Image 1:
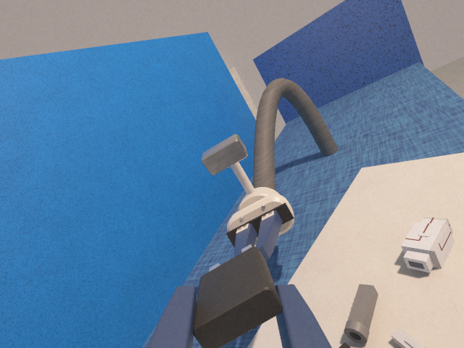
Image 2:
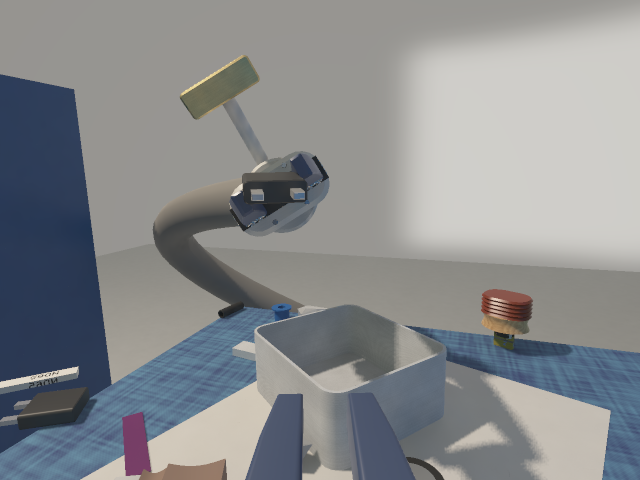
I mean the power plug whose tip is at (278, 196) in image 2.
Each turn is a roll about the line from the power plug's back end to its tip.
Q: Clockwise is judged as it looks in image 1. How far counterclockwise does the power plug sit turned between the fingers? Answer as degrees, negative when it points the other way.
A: 30.8

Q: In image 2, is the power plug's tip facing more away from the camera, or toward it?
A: Toward

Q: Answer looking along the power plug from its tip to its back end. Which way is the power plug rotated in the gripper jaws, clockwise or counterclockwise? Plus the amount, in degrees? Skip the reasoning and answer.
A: 30.8 degrees clockwise

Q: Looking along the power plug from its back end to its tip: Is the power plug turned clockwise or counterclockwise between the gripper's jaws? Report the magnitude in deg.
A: 30.8 degrees counterclockwise

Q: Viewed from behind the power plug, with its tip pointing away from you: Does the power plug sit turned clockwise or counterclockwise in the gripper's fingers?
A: Counterclockwise
